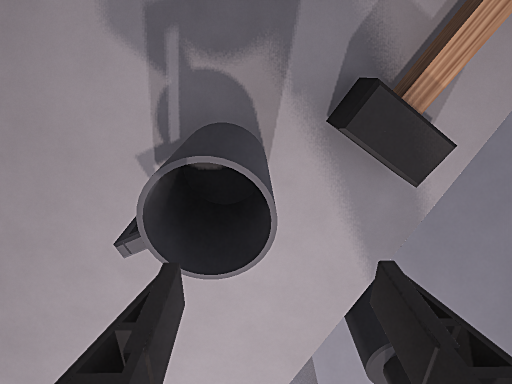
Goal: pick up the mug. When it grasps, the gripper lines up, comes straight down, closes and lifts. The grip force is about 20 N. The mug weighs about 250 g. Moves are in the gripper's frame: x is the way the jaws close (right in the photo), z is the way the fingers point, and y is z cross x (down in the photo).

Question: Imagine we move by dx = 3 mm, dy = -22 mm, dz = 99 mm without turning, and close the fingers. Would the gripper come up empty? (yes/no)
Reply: yes

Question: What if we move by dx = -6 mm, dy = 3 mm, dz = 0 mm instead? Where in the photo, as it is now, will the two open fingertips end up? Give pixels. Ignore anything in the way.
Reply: (167, 290) and (356, 288)

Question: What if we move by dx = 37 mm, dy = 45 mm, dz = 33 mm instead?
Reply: (273, 306) and (402, 305)

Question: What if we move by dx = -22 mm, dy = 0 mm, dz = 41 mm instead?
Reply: (155, 228) and (296, 227)

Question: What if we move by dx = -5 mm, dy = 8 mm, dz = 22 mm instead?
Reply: (185, 265) and (340, 263)

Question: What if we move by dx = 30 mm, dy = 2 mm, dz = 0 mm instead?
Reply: (265, 288) and (452, 286)
